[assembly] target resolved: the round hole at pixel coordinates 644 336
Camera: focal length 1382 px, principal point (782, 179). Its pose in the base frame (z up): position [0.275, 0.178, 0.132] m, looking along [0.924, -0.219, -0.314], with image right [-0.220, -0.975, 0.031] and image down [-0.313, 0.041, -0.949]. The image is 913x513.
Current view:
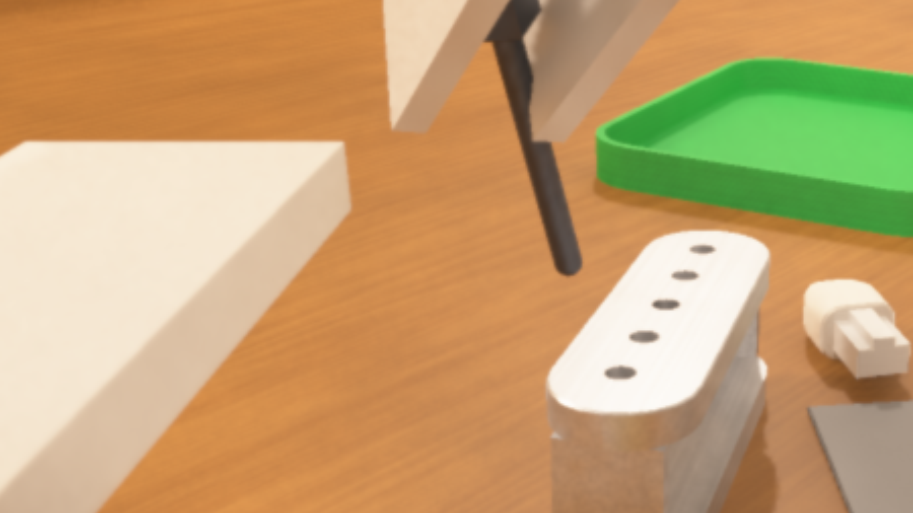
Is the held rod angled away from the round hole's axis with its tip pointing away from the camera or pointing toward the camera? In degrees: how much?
away, 14°
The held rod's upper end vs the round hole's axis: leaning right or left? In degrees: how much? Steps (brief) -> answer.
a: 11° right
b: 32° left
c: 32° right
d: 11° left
Tip at (571, 273)
50 mm back along its center line: (504, 30)
If it were straight, that would be at (566, 2)
The difference has a component of 58.8 px left
At about 6.07 px/mm, that's 58.8 / 6.07 = 9.7 mm
Its upper end leans asin(9.7 / 50) = 11° that way, so its tip points right
Answer: d
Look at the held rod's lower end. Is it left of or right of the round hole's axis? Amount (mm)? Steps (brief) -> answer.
Tip at (571, 273), round hole at (644, 336)
Gap along the axis ≈ 3.2 mm
Pushed straight in, it lands at (571, 289)
Its miss has a component of 72.3 px left
Scale that way ≈ 5.71 px/mm
Offset = 72.3 / 5.71 = 12.7 mm
Answer: left, 12.7 mm
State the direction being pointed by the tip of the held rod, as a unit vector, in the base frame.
[0.21, -0.22, -0.95]
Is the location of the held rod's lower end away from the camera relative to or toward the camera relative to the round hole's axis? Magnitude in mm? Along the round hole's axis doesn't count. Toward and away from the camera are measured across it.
away, 21.2 mm
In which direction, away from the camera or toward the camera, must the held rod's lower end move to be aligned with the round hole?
toward
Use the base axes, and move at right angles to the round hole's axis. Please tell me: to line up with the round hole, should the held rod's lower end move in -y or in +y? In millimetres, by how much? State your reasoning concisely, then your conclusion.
Move right ≈ 12.7 mm, along [-0.10, -1.00, 0.00]
Move away from the camera ≈ -21.2 mm, along [1.00, -0.10, 0.00]
y: 12.7 × -1.0 + -21.2 × -0.1 = -10.6 mm
Answer: -y, 10.6 mm
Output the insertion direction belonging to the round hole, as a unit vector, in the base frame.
[0.00, 0.00, -1.00]
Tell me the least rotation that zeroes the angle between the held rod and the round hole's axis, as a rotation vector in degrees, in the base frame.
[13, 12, 0]
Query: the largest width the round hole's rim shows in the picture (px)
32 px
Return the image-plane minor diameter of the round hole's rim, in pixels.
13 px
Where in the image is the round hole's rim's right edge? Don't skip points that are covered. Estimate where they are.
(660, 336)
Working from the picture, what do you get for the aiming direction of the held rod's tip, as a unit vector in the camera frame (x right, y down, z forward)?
[0.13, 0.83, 0.54]
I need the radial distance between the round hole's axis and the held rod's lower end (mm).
24.7 mm
